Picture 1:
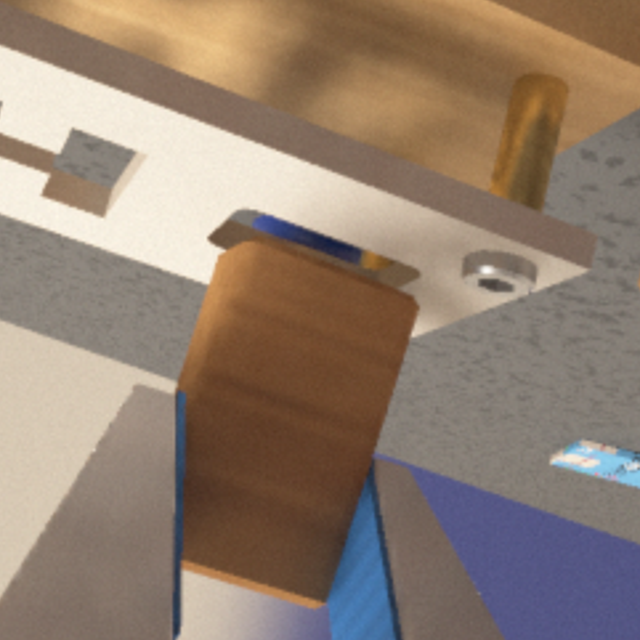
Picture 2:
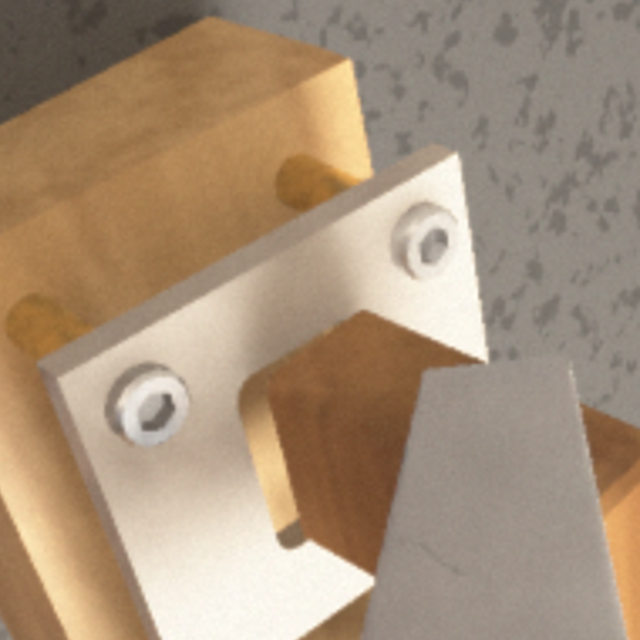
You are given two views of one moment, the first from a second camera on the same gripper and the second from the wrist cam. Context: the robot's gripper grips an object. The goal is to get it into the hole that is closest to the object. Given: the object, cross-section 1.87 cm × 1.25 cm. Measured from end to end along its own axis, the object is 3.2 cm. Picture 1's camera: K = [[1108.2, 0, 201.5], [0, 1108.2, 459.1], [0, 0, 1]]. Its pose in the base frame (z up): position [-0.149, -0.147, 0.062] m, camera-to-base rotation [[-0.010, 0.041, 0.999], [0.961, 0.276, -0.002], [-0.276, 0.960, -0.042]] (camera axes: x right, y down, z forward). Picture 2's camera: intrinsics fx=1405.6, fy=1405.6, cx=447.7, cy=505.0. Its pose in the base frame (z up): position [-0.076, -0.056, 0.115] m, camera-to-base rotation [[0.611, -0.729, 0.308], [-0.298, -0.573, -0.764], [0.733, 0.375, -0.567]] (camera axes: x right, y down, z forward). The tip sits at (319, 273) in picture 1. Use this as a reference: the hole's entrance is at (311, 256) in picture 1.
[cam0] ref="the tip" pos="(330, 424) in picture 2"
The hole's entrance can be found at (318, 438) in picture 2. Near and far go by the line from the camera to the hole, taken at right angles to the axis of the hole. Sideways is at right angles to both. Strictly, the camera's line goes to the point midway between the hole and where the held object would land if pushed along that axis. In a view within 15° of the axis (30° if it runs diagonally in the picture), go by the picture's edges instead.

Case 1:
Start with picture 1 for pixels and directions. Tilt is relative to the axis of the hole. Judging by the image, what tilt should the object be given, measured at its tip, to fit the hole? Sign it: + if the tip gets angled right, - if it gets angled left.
-4°
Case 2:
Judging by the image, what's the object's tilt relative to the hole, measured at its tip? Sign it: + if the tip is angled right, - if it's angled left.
4°
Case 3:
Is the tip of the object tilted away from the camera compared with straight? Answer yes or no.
no
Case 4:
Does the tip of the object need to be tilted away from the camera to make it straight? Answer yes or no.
yes
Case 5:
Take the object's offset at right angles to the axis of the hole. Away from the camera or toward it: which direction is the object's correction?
Toward the camera.
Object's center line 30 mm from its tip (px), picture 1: (227, 561)
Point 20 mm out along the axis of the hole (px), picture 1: (262, 451)
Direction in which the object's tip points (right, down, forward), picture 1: [0.30, -0.95, 0.03]
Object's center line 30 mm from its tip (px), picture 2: (615, 568)
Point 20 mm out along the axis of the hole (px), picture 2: (474, 541)
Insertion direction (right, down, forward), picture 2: [-0.66, -0.43, 0.61]
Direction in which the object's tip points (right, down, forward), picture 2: [-0.75, -0.39, 0.54]
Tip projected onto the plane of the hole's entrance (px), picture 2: (323, 420)
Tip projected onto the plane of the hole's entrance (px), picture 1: (321, 263)
